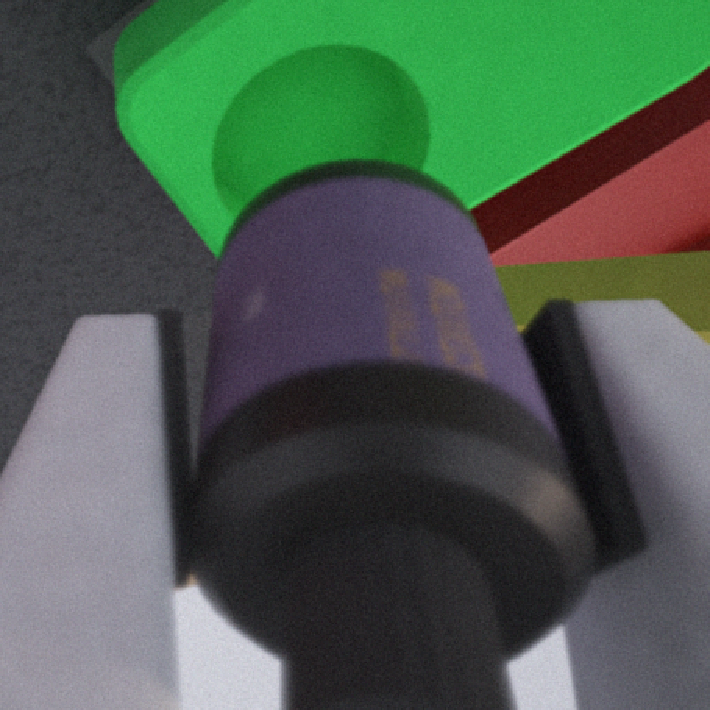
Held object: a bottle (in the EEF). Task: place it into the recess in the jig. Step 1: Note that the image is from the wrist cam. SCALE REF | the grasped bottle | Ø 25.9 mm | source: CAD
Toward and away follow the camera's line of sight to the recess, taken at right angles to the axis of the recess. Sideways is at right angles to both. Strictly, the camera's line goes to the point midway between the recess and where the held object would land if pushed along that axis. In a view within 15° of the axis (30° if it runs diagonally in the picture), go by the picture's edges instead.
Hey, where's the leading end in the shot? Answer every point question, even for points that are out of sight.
(344, 265)
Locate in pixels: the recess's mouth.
(319, 153)
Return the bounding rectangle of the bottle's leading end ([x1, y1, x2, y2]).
[238, 169, 458, 349]
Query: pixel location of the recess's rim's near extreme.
(270, 63)
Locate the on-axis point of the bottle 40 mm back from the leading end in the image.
(378, 568)
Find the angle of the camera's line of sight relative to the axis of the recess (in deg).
25 deg
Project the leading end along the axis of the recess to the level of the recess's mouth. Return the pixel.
(297, 173)
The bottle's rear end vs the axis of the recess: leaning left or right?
left
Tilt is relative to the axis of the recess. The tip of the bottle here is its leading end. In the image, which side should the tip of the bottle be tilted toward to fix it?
Left
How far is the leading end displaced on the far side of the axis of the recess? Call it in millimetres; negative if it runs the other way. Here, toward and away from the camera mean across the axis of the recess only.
+1.0
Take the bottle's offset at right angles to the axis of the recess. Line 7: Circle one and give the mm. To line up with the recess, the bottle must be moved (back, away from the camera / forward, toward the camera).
Forward, toward the camera, 1.0 mm
